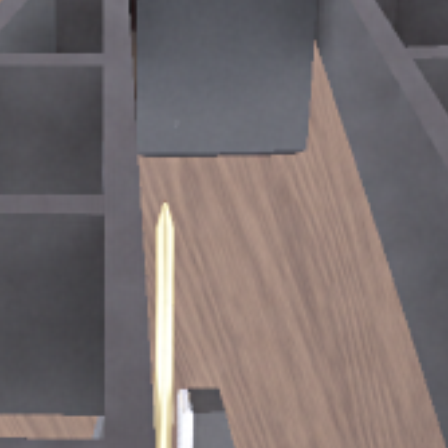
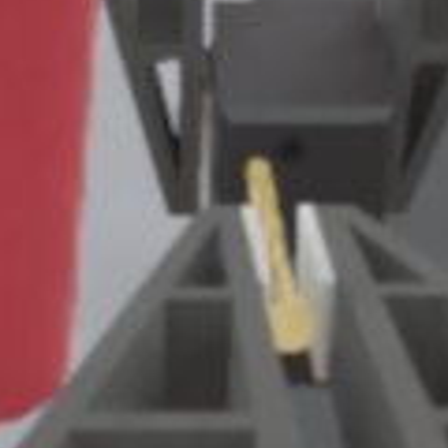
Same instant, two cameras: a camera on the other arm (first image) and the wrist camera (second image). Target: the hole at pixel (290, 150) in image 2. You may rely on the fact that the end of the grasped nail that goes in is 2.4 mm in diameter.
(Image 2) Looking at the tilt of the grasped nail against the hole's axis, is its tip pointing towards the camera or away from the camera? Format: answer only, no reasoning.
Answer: Away
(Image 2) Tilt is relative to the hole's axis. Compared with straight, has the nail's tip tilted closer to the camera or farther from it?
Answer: Farther from the camera.
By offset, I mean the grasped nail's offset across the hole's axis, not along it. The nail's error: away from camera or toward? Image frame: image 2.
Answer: Toward the camera.
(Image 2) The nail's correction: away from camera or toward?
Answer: Away from the camera.
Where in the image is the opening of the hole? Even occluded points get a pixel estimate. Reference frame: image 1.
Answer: [202, 140]
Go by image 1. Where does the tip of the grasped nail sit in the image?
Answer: [165, 202]
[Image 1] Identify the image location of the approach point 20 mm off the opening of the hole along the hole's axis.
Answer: [197, 264]
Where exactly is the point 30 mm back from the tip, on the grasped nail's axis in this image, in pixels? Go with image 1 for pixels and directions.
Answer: [163, 411]
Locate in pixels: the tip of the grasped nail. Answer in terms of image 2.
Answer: [255, 159]
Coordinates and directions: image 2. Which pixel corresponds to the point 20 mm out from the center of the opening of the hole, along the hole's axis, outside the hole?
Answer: [304, 259]
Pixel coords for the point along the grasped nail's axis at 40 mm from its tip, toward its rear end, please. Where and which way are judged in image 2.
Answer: [285, 300]
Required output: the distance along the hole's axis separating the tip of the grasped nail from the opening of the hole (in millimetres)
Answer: 7 mm
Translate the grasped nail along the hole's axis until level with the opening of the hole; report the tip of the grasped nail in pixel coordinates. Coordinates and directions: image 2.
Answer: [252, 124]
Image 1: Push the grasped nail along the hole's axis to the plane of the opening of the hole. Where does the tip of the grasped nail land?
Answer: [166, 156]
